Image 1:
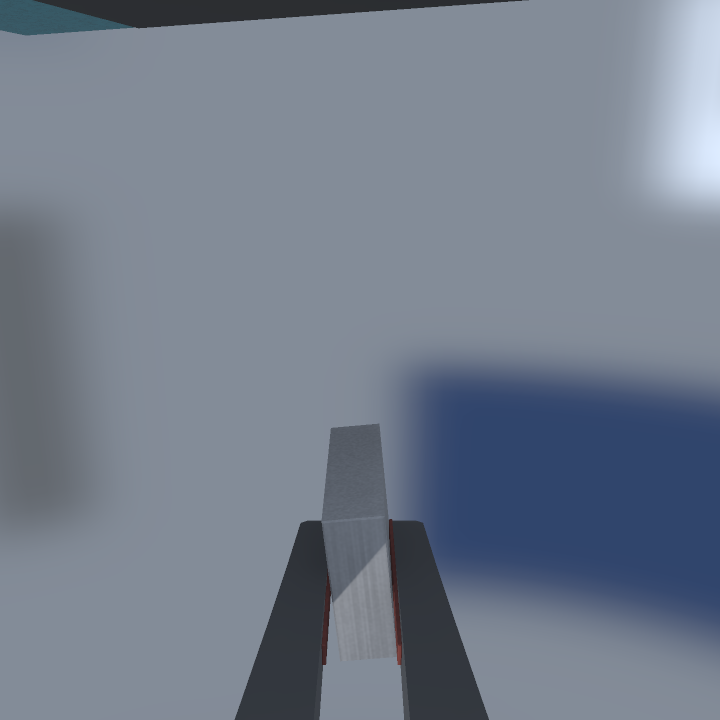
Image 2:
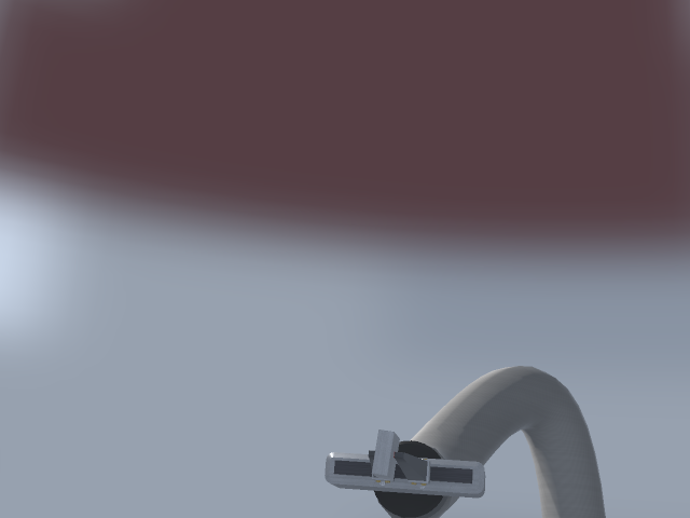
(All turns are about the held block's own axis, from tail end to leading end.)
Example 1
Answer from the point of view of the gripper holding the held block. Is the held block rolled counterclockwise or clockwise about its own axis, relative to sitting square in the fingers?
Counterclockwise
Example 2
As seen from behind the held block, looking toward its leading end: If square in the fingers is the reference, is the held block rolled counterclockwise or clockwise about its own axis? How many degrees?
5.5° counterclockwise
